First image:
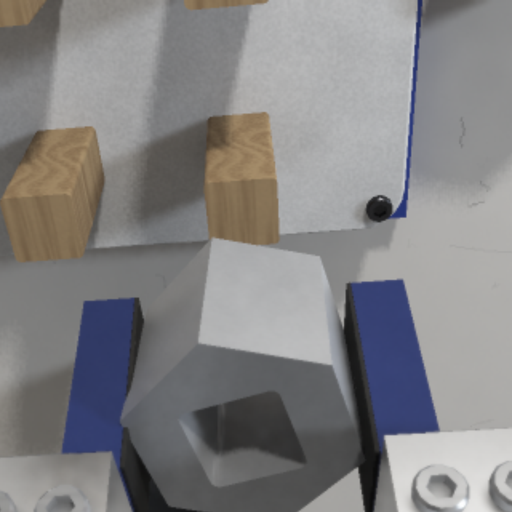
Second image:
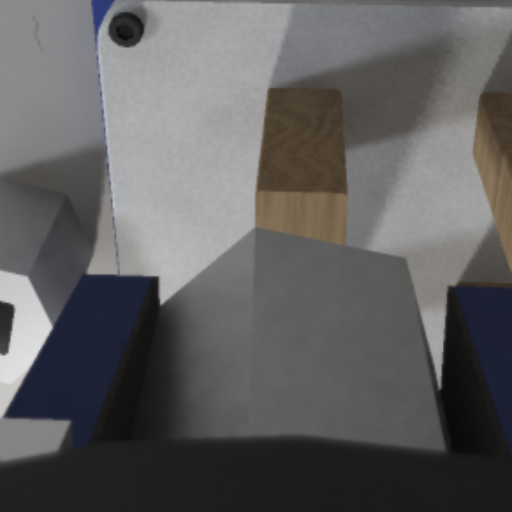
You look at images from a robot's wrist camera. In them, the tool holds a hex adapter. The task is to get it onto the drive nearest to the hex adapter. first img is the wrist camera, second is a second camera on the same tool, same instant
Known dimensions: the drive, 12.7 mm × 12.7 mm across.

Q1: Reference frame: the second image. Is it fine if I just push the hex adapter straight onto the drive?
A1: No. Swing the hex adapter's back end 2.4° to the left and 2.2° nearer to the camera, pivoting on its leading end. Turn it 15.8° clockwise, as seen from its back end. Shift the hex adapter 5.3 mm further from the camera. Then guide it straight on.

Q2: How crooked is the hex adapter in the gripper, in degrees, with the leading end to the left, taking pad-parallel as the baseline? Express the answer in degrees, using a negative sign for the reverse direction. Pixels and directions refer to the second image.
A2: 2.4
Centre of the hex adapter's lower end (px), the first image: [248, 324]
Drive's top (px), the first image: [242, 214]
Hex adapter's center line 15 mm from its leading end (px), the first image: [246, 383]
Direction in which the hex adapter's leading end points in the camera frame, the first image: [0.05, -0.60, 0.80]
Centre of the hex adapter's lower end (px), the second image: [296, 337]
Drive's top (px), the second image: [300, 230]
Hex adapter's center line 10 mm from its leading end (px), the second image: [298, 413]
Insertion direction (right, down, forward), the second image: [0.05, -0.44, 0.90]
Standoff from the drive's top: 26.8 mm
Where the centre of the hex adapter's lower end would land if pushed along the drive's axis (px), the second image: [300, 198]
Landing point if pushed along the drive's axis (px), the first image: [245, 240]

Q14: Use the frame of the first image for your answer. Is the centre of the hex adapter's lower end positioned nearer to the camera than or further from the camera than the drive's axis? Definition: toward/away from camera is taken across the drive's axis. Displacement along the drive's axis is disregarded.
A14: Further

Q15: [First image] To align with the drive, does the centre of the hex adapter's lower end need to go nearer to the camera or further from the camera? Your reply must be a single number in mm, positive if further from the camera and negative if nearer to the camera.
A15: -5.3

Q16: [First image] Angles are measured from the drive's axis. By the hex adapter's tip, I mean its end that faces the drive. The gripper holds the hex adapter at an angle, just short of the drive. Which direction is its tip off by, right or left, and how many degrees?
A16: Right, 2.5 degrees
